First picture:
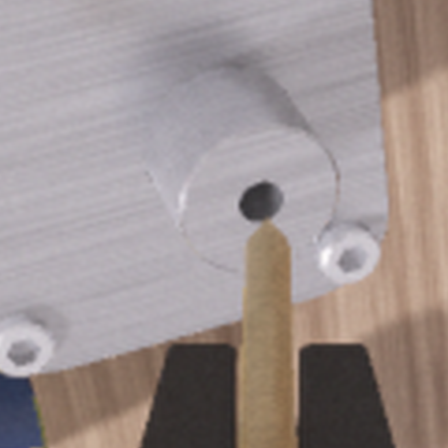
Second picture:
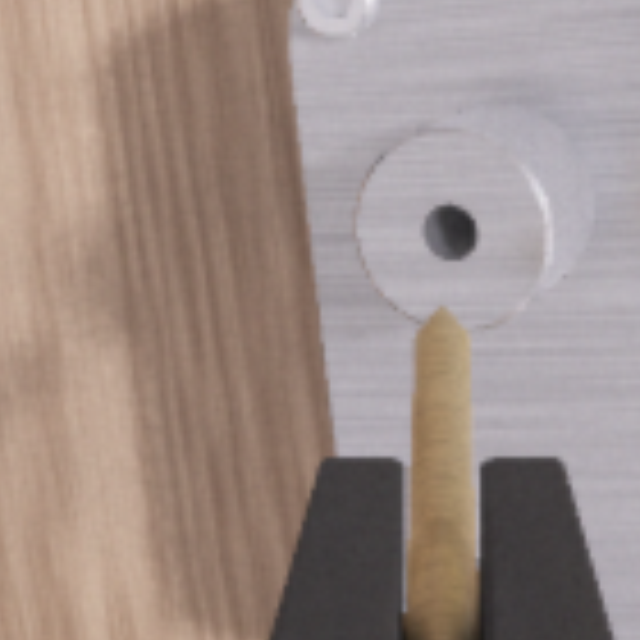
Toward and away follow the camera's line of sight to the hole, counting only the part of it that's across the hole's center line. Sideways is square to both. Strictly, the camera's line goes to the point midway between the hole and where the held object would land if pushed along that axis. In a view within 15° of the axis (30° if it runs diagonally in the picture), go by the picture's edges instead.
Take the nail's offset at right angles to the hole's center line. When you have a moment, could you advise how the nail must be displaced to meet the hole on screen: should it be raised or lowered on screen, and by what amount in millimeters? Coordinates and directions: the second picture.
Raised, 3.6 mm
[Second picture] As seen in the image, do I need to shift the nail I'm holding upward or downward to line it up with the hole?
upward
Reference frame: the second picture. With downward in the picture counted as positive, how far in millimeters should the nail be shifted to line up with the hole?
-3.6 mm
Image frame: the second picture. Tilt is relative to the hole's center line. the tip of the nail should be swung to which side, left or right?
right
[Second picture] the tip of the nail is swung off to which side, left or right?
left
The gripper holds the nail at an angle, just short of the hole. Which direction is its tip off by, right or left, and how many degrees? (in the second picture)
Left, 19 degrees
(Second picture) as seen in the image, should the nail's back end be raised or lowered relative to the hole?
it should be raised.
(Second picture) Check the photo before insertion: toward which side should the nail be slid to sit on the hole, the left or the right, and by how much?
The left, 2.3 mm
